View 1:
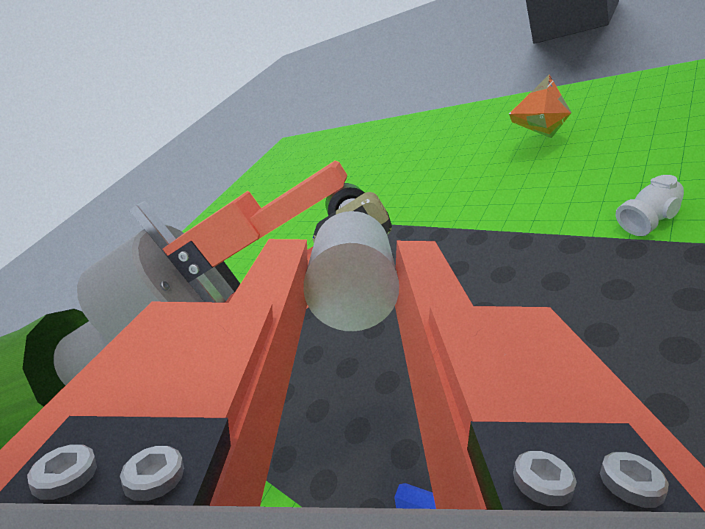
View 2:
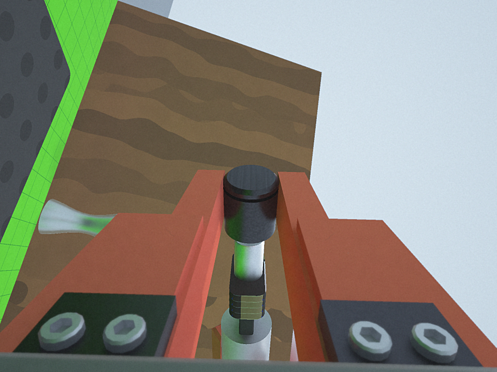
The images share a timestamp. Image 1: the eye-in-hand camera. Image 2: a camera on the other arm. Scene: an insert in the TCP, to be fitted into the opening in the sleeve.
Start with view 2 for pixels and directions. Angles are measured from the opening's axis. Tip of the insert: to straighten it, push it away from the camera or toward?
Toward
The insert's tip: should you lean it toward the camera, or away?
toward
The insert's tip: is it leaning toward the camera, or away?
away
